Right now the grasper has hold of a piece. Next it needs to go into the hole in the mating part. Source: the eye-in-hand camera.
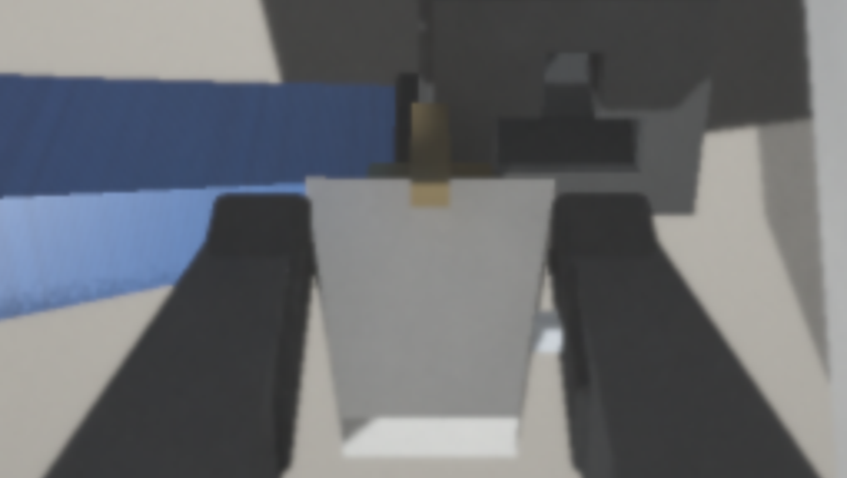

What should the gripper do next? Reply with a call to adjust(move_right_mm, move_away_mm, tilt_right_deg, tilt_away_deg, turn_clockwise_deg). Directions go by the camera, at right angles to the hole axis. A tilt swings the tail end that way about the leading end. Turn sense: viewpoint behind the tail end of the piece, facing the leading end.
adjust(13.0, -2.5, 0, 0, 0)
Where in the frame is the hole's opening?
x=570, y=113
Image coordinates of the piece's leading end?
x=430, y=150
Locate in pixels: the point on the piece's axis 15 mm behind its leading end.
x=429, y=290
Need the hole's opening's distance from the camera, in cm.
10.8 cm
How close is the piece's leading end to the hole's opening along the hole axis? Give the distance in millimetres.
1 mm
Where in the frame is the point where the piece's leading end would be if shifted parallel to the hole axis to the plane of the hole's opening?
x=430, y=144
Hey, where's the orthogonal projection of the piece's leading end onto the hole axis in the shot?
x=571, y=119
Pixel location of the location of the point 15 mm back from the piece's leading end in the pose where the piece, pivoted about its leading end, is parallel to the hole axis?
x=430, y=290
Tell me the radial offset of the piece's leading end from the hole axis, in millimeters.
13
